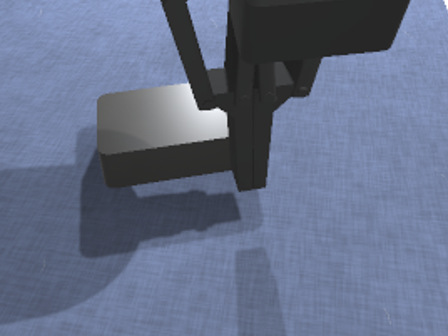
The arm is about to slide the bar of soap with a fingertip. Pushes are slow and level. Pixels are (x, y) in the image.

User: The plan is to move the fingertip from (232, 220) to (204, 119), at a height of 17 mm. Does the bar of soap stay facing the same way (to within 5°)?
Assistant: No
